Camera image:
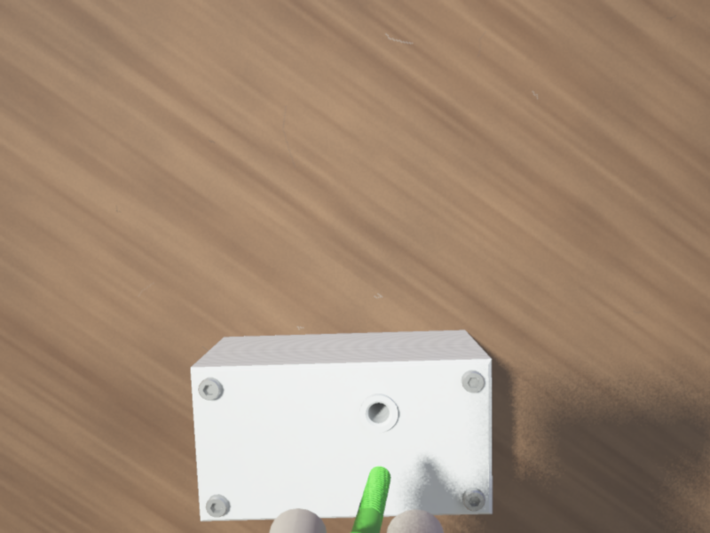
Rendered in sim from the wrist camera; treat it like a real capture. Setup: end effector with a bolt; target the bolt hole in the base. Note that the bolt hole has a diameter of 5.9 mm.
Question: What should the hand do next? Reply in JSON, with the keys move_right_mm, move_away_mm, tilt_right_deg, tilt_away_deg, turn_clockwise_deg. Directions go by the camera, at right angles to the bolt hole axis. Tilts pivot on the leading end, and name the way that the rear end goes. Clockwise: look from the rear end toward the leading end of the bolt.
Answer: {"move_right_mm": 1.0, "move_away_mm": -2.3, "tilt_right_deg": 9, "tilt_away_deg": 2, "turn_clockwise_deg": 0}
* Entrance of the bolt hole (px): (378, 414)
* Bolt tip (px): (380, 476)
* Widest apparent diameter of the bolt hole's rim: 22 px
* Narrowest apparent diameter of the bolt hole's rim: 21 px
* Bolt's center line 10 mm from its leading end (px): (373, 500)
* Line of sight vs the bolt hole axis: 22°
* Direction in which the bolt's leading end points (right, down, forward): [0.17, -0.07, 0.98]
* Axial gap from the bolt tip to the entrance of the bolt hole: 28.6 mm
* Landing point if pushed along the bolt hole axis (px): (375, 422)
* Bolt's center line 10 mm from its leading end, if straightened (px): (382, 502)
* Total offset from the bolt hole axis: 2.5 mm
